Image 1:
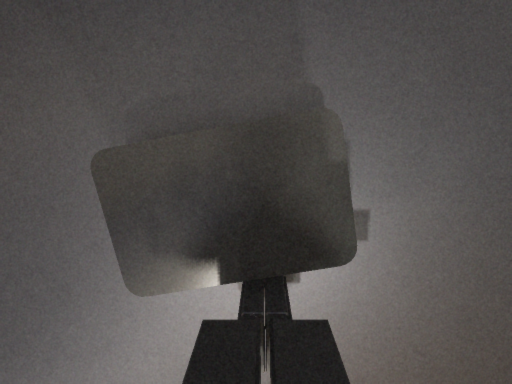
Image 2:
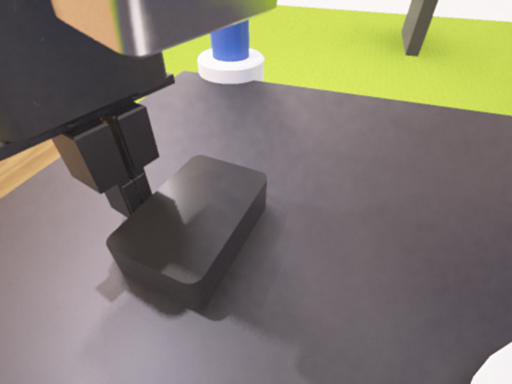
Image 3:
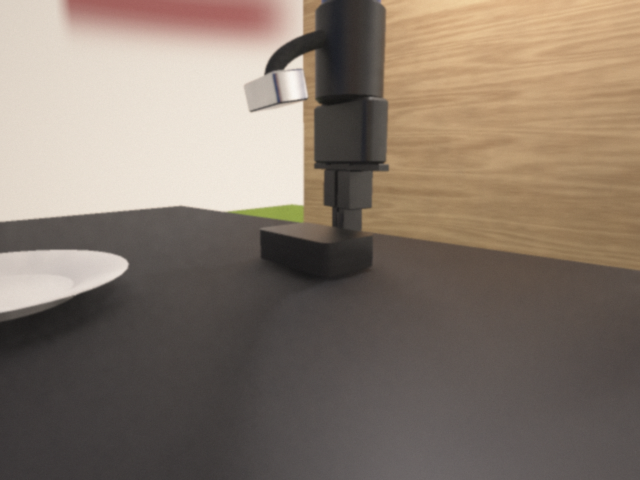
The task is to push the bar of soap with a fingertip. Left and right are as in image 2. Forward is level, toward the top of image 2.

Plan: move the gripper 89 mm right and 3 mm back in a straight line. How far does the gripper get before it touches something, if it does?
About 6 mm
